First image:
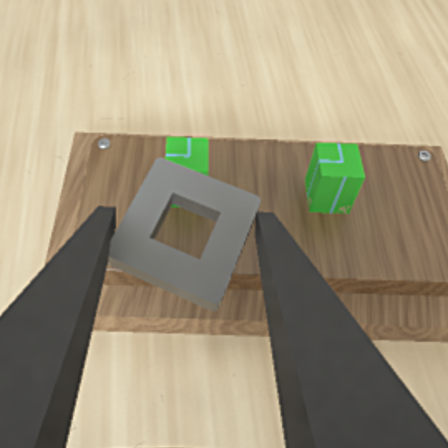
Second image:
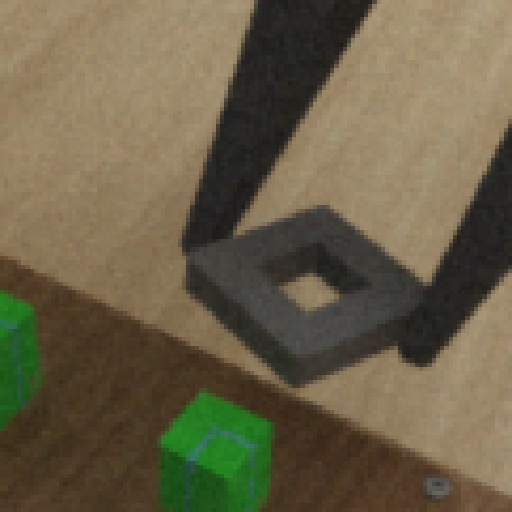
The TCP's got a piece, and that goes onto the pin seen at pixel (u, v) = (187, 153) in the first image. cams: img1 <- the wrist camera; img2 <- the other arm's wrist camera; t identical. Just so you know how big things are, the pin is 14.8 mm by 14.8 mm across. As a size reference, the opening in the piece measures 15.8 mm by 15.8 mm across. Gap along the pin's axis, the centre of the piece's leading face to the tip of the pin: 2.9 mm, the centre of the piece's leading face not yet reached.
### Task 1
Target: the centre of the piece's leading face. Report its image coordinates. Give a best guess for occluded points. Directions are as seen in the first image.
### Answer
(185, 235)

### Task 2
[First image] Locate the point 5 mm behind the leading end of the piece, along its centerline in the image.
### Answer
(185, 228)

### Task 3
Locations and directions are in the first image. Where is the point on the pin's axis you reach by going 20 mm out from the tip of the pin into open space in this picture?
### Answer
(188, 114)

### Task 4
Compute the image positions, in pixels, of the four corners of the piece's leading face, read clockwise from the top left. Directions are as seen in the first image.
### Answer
(158, 168), (259, 208), (216, 313), (106, 263)

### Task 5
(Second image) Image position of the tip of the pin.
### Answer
(215, 433)

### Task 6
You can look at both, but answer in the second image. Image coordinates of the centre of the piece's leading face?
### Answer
(307, 308)

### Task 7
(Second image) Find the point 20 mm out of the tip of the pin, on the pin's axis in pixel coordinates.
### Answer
(218, 355)

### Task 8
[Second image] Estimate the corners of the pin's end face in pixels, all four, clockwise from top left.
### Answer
(202, 390), (272, 424), (229, 479), (157, 442)

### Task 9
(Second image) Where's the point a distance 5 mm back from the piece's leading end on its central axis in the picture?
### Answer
(310, 287)

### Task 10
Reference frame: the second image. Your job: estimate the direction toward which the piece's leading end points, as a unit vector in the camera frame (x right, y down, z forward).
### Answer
[-0.08, 0.76, 0.65]

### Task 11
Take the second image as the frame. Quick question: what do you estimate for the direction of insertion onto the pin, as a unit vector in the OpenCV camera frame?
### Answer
[-0.01, 0.69, 0.72]

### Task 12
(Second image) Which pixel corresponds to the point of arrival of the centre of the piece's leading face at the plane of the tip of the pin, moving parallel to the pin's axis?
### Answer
(306, 319)

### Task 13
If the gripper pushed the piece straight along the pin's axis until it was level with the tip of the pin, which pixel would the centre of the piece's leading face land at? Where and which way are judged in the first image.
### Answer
(185, 240)

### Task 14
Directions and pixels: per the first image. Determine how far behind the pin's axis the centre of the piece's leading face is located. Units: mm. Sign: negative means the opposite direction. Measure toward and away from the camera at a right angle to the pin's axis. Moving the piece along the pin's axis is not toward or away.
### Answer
-34

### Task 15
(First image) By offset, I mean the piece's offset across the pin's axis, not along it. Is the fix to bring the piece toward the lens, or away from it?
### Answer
Away from the lens, 34 mm.

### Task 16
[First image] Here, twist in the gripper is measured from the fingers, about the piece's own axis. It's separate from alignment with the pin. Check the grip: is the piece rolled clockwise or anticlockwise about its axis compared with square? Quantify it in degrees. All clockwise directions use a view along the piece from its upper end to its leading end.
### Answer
22° clockwise

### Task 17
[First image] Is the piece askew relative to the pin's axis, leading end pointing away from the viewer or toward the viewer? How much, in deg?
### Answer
7° away

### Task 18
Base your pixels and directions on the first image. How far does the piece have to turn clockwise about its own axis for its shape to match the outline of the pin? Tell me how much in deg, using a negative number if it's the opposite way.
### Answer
-22

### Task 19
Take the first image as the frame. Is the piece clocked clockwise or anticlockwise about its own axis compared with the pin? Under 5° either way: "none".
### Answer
clockwise

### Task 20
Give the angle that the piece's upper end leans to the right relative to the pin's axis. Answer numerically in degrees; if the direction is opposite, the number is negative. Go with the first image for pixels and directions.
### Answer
0

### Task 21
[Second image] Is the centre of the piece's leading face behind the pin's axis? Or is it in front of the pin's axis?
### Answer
behind

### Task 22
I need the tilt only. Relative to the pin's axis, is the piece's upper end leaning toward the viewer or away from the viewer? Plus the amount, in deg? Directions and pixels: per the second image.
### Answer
6° away
